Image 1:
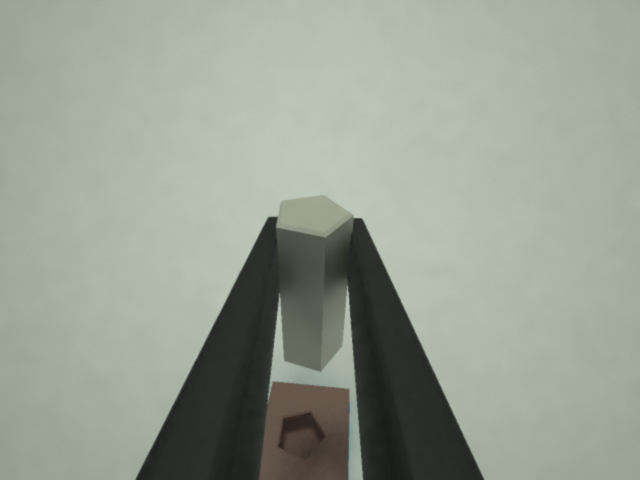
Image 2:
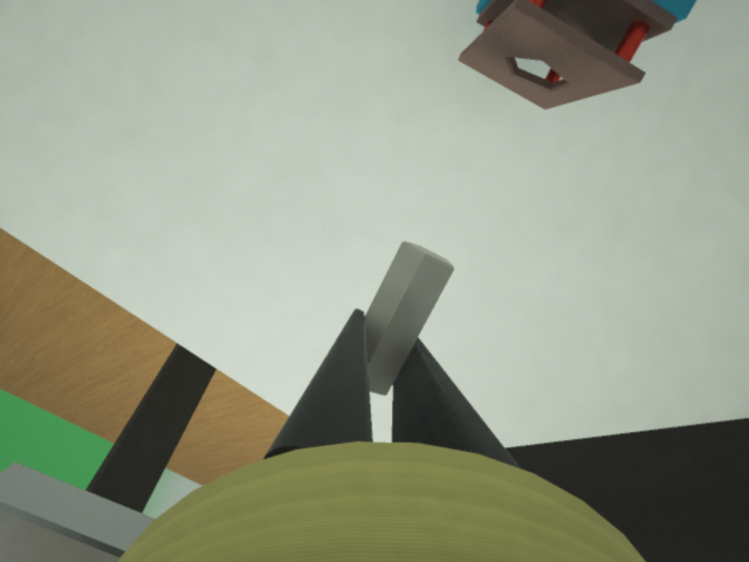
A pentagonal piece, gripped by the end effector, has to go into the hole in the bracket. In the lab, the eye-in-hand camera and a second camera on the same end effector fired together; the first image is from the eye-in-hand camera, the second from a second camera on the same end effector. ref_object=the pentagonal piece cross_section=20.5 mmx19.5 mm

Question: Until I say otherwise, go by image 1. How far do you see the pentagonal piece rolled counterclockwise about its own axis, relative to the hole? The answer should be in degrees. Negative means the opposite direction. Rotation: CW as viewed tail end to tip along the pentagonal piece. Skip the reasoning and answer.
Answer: 5

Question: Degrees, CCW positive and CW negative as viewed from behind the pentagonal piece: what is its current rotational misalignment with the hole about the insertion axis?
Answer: 5°

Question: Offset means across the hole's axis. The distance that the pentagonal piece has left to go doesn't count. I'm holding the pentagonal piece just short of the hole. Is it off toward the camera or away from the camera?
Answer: It's off toward the camera.

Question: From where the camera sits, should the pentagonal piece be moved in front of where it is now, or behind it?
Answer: behind

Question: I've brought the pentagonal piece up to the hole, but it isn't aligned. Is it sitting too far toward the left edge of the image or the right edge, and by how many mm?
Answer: The right edge, 4.3 mm

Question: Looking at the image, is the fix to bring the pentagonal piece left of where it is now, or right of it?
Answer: The fix is to bring it left.
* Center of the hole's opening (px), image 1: [300, 433]
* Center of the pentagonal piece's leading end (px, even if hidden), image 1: [310, 347]
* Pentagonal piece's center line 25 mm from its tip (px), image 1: [311, 294]
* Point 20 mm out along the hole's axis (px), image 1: [299, 409]
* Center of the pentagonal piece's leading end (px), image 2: [430, 252]
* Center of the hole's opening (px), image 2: [535, 74]
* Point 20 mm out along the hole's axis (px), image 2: [505, 132]
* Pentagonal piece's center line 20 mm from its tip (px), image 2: [405, 302]
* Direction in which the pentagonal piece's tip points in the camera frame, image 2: [0.43, -0.88, -0.21]
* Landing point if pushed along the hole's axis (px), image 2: [528, 65]
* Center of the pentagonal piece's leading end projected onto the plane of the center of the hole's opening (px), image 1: [309, 443]

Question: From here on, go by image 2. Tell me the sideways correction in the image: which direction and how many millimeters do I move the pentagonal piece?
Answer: Right, 3.6 mm

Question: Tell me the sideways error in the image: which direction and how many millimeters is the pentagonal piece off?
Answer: Left, 3.6 mm
